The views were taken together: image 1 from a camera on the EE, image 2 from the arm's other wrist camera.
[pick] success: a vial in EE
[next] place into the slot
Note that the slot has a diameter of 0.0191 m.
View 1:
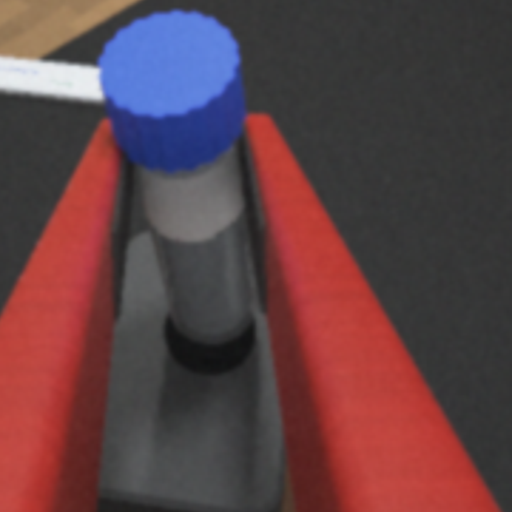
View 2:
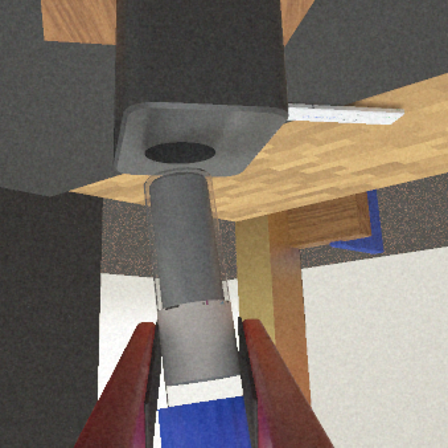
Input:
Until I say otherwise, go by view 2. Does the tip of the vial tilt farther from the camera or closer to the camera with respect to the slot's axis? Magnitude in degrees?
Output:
3 degrees farther
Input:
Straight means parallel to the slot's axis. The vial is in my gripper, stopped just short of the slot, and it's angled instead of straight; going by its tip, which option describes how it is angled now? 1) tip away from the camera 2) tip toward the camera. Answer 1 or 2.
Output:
1
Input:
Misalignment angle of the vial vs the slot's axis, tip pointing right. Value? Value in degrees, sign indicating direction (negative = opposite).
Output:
-6
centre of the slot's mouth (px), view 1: (210, 329)
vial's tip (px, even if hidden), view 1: (214, 301)
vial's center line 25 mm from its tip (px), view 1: (199, 226)
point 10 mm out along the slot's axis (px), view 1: (209, 298)
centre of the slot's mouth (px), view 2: (180, 153)
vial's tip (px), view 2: (177, 178)
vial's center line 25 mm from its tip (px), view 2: (189, 271)
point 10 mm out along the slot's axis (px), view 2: (180, 189)
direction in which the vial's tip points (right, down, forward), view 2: [-0.14, -0.91, 0.39]
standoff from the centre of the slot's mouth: 6.4 mm
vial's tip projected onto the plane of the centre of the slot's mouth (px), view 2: (177, 155)
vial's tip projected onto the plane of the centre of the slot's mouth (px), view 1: (214, 321)
